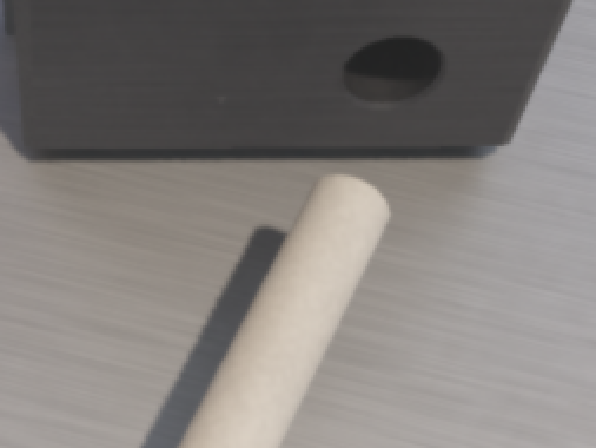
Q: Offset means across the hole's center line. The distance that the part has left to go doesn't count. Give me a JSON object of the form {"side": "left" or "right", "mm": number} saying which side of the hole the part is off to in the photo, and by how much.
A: {"side": "left", "mm": 4.9}
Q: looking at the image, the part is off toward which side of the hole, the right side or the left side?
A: the left side
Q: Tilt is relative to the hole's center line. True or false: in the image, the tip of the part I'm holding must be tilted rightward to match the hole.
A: False
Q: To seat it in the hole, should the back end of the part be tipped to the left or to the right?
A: right
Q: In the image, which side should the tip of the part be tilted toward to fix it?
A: Left
